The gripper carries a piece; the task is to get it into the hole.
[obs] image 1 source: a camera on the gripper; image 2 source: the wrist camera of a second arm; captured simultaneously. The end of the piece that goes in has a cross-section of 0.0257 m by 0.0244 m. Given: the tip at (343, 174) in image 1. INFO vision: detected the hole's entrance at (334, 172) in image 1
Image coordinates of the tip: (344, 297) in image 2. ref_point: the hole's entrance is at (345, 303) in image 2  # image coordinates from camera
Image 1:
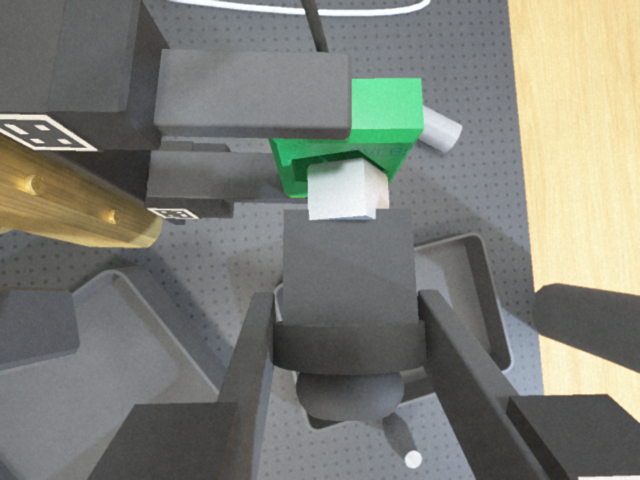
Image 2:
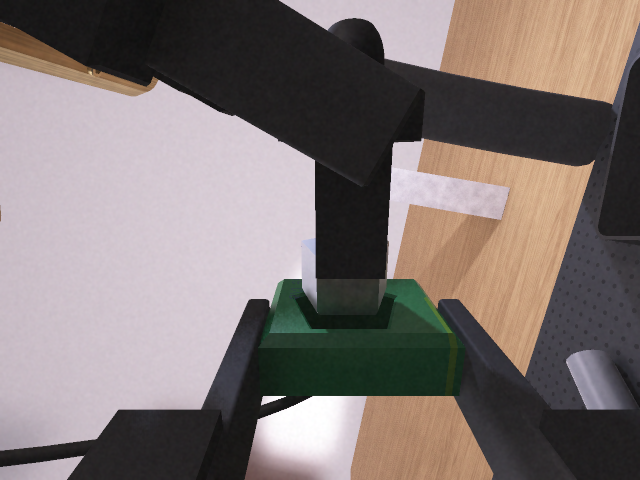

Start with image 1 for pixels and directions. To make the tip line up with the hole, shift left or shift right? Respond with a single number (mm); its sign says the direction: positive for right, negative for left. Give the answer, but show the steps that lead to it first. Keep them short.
Tip at (343, 174), hole at (334, 172)
Gap along the axis ≈ 0.6 mm
Pushed straight in, it lands at (343, 172)
Its miss has a component of 8.8 px right
Scale that way ≈ 3.26 px/mm
Offset = 8.8 / 3.26 = 2.7 mm
Answer: -2.7
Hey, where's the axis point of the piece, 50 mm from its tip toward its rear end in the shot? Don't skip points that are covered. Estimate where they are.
(348, 343)
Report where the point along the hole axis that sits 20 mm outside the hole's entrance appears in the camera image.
(336, 236)
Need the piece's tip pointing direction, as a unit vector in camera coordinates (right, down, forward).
[-0.01, -0.98, 0.17]
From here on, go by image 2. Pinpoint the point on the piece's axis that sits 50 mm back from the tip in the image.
(348, 116)
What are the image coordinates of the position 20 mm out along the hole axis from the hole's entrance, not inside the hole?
(347, 236)
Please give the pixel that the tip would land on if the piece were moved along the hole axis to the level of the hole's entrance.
(344, 299)
